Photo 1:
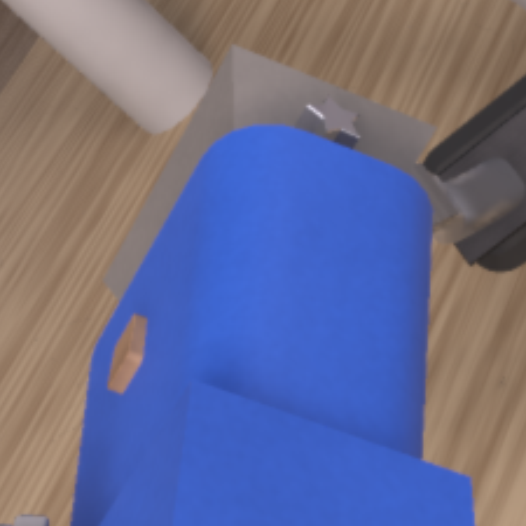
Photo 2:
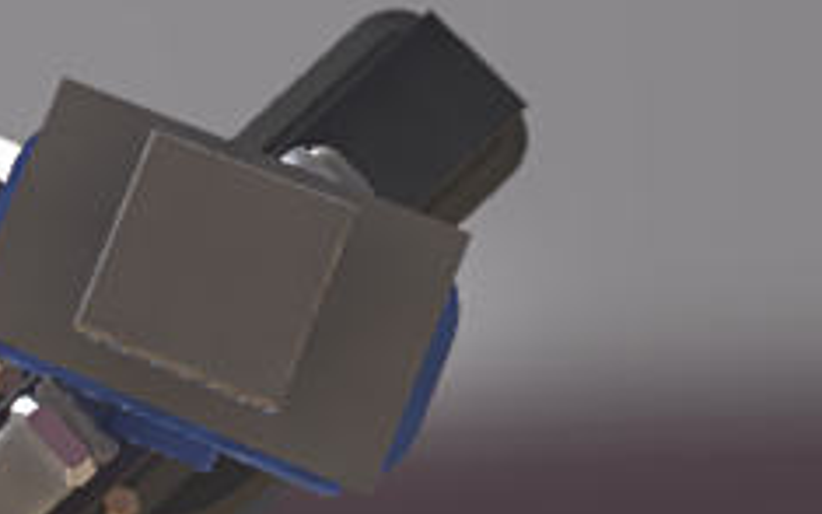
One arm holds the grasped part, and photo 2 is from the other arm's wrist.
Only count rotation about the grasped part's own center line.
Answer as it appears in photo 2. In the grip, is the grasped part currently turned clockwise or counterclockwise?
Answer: counterclockwise

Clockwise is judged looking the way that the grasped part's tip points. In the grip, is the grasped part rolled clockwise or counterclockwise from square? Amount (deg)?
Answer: clockwise, 25°

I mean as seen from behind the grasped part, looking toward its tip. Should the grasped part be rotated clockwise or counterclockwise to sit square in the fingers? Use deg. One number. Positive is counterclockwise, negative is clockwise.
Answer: 25

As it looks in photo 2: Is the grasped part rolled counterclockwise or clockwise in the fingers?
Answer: counterclockwise
